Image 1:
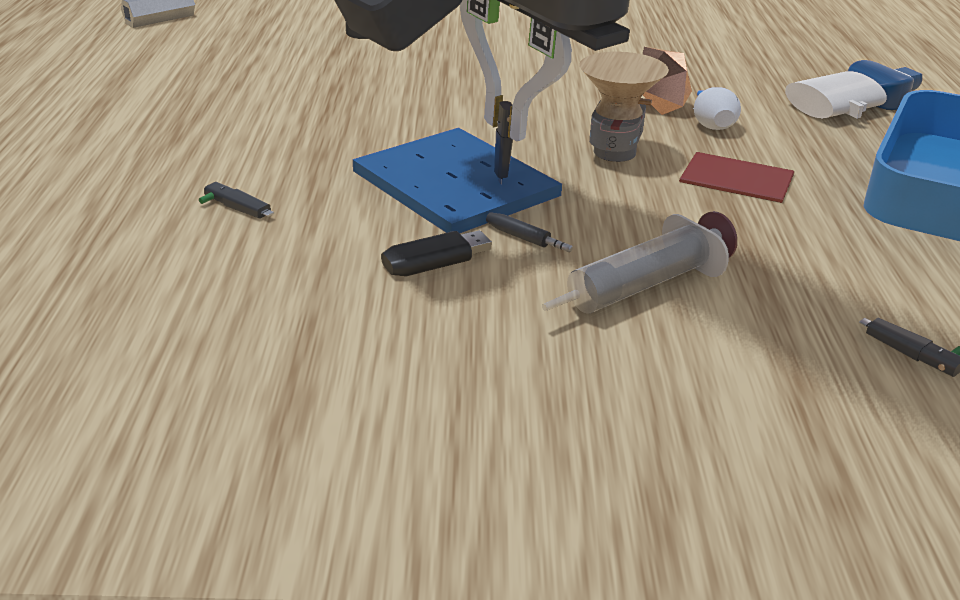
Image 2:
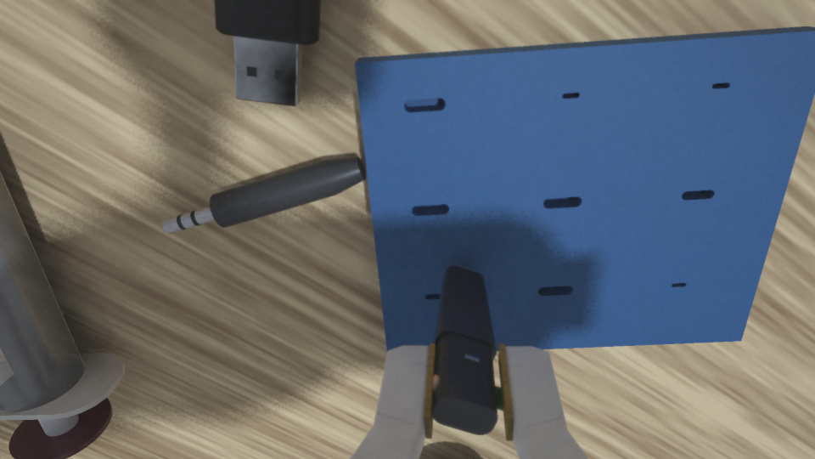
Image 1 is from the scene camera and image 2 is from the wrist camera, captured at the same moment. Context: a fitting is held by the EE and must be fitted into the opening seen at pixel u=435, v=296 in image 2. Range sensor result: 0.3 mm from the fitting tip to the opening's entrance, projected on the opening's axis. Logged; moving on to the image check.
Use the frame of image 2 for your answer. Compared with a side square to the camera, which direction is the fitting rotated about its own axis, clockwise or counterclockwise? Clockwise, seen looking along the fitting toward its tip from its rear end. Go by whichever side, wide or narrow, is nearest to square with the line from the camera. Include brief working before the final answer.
Across its tip, its midline runs from (454, 265) to (472, 270)
Square to the camera, that would run from (453, 268) to (472, 268)
So it's rolled about 21° clockwise
So: Clockwise
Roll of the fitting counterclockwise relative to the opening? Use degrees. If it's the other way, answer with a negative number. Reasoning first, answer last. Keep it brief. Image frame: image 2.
Across its tip, its midline runs from (454, 265) to (472, 270)
Matched to the opening, that would run from (453, 268) to (472, 267)
So it's rolled about 21° clockwise
So: -21
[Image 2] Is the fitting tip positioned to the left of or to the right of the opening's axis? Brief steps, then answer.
Tip at (463, 268), opening at (435, 296)
Gap along the axis ≈ 0.3 mm
Pushed straight in, it lands at (463, 267)
Its miss has a component of 30.9 px right
Scale that way ≈ 4.31 px/mm
Offset = 30.9 / 4.31 = 7.2 mm
So: Right
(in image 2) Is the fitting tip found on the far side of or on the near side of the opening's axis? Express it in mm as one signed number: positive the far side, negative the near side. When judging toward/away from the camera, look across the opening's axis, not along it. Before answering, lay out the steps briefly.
Image 2: tip at (463, 268), opening at (435, 296)
Image 1: tip at (500, 182), opening at (520, 183)
Let g be the gap along the axis, d the offset away from image 2's camera, and s the offset to the right in image 2
s ≈ 7.2 mm
In image 2 it looks -6.2 mm out along the axis: 0.57 g + 0.82 d - 0.04 s = -6.2
In image 1 it looks 0.2 mm out along the axis: 0.89 g + 0.32 d + 0.32 s = 0.2
Solving: g = 0.3 mm, d = -7.4 mm
So: -7.4
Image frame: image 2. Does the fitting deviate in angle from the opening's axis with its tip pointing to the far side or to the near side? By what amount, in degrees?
1 degree to the far side
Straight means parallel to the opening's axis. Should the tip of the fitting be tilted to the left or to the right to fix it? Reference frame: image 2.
The tip should be tilted to the left.
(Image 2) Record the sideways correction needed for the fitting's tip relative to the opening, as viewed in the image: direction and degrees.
Left, 4°
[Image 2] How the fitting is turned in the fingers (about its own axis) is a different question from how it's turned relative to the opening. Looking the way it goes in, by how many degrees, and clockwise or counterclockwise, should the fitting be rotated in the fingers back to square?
It should be rotated 21° counterclockwise back to square.
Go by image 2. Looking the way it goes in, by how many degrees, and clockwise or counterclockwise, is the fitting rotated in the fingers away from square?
It's rotated 21° clockwise away from square.
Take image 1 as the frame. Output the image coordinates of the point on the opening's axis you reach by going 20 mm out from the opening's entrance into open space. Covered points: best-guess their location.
(522, 147)
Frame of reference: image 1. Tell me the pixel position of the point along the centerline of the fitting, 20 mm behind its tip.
(503, 147)
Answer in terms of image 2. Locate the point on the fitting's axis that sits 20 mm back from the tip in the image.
(463, 322)
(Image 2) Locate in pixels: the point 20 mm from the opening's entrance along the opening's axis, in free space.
(438, 354)
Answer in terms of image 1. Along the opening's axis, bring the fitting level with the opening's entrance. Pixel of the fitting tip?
(500, 182)
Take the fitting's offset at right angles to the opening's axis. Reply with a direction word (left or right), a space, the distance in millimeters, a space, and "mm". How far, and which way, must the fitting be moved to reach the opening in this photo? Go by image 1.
right 10.3 mm
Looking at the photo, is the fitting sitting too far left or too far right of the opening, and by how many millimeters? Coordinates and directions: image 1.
Too far left, 10.3 mm
